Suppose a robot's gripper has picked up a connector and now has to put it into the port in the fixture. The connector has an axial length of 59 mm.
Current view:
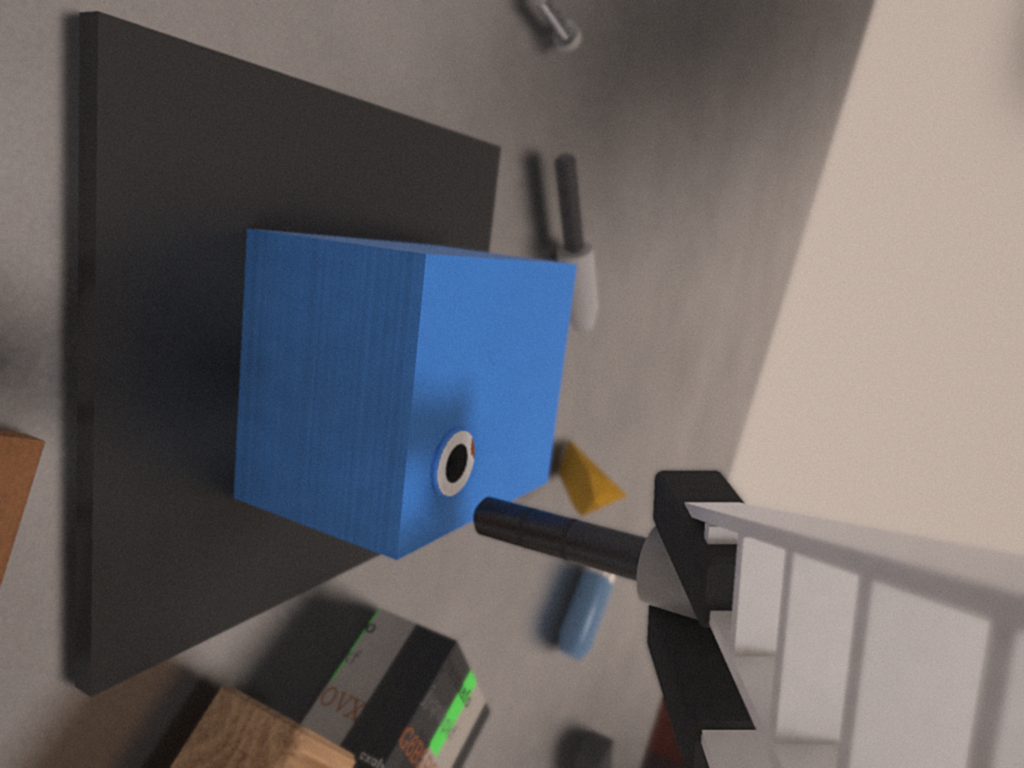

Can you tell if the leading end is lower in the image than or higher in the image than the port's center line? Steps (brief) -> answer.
Leading end at (481, 514), port at (456, 463)
Gap along the axis ≈ 6.3 mm
Pushed straight in, it lands at (448, 504)
Its miss has a component of 41.2 px down in the image
Scale that way ≈ 6.13 px/mm
Offset = 41.2 / 6.13 = 6.7 mm
Answer: Lower
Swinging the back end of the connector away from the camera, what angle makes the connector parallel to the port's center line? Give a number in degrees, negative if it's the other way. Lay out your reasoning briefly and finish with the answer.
If it were straight, the connector would be seen about 63° from end-on
It's seen about 56° from end-on
Its back end leans 63 - 56 = 7° closer to the camera, so its leading end points farther from the camera
Answer: 7
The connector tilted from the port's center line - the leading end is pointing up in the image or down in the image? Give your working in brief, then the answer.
Leading end at (481, 514)
30 mm back along its center line: (653, 562)
If it were straight, that would be at (659, 572)
The difference has a component of 8.3 px up in the image
At about 7.2 px/mm, that's 8.3 / 7.2 = 1.2 mm
Its back end leans asin(1.2 / 30) = 2° that way, so its leading end points down in the image
Answer: Down
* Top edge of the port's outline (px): (462, 443)
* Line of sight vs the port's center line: 60°
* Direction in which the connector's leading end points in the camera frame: [-0.82, -0.13, 0.55]
